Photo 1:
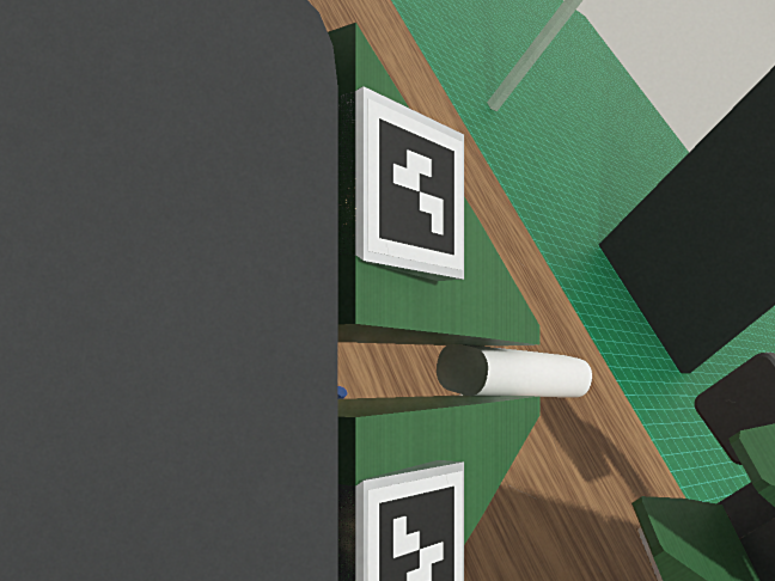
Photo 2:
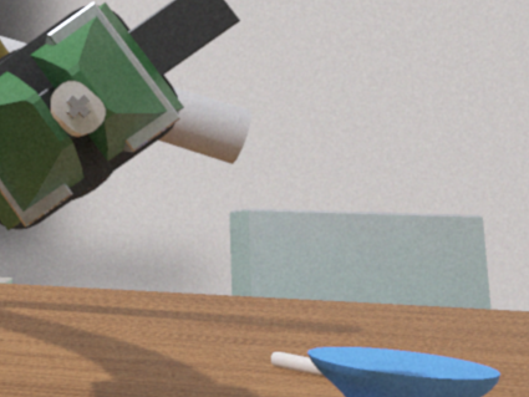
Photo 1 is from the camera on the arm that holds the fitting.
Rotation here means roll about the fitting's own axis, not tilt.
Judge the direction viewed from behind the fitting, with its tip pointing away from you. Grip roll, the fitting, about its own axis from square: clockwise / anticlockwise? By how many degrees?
12° clockwise
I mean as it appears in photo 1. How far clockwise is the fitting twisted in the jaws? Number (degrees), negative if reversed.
12
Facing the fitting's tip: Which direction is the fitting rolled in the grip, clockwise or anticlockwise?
Anticlockwise
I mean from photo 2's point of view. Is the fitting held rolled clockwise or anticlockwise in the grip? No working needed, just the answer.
Anticlockwise
